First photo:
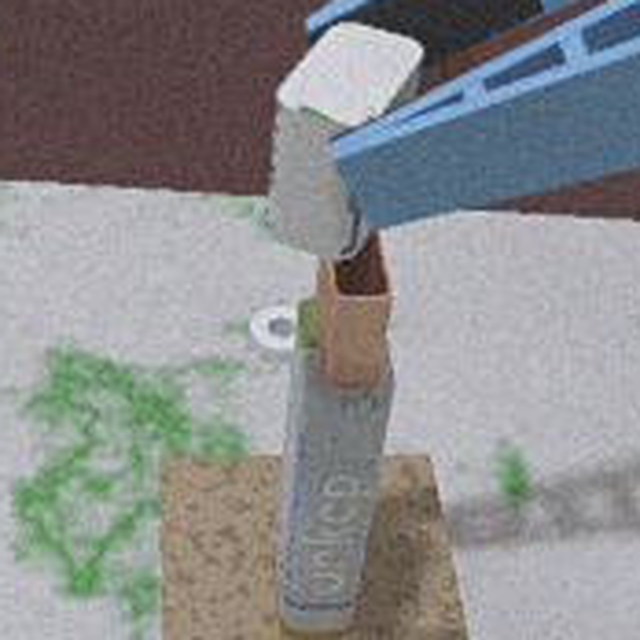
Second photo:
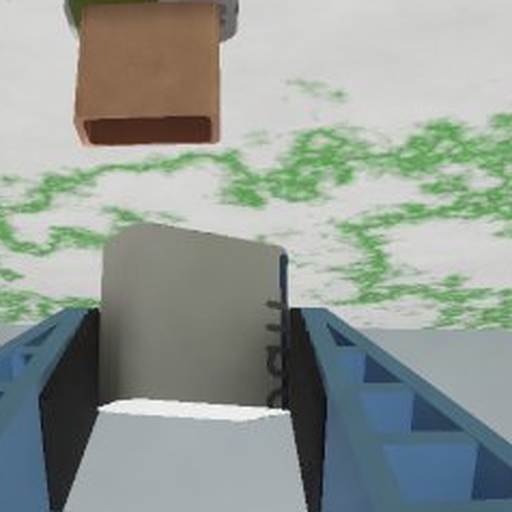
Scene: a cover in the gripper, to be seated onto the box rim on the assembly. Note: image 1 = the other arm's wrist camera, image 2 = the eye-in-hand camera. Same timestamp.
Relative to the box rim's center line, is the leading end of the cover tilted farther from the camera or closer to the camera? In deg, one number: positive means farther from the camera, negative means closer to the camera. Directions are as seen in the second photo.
0.8
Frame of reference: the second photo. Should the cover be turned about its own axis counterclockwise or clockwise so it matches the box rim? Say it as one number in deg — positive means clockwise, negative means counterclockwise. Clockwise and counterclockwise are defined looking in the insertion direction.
-28.1
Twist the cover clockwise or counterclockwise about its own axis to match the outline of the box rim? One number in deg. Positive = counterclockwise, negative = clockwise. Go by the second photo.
28.1
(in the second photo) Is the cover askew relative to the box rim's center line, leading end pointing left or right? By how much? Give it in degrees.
right, 0.7°
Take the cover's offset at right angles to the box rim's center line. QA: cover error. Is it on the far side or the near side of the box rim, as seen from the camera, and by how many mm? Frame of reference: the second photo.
Far side, 7 mm
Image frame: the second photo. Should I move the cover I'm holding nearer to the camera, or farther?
I should move it nearer.
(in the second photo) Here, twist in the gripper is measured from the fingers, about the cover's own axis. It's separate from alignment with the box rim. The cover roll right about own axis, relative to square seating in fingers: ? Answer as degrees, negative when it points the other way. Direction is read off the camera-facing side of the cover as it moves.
28.1
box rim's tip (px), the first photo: (356, 258)
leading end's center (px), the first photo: (334, 205)
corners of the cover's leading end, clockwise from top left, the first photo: (322, 150), (406, 176), (348, 267), (257, 237)
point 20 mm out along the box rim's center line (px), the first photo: (367, 179)
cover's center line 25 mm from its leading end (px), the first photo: (349, 91)
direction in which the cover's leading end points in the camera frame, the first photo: [-0.05, 0.73, 0.69]
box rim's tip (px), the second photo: (148, 130)
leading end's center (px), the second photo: (195, 248)
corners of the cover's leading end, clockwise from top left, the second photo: (96, 250), (132, 218), (297, 248), (248, 274)
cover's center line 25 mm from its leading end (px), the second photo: (194, 387)
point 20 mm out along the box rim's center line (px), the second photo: (145, 235)
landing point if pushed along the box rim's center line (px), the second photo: (196, 147)
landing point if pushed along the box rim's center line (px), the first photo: (325, 285)
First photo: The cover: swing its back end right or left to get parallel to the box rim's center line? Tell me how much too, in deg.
left, 0.7°
